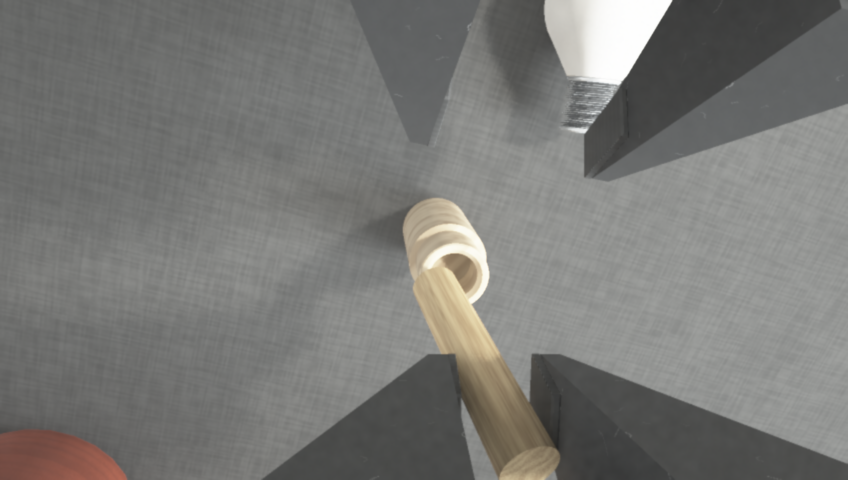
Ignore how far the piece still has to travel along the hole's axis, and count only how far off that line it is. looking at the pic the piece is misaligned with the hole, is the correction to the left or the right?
to the right

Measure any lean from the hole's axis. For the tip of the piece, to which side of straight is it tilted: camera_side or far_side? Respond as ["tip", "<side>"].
["tip", "camera_side"]

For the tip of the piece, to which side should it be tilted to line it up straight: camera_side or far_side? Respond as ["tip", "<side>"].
["tip", "far_side"]

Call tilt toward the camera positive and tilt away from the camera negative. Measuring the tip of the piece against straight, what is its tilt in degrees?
+17°

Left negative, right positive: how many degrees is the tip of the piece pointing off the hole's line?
-7°

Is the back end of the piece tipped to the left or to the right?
right

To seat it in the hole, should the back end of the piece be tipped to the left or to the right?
left

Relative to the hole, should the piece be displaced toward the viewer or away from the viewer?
Away from the viewer

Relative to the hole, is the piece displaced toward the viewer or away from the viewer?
Toward the viewer
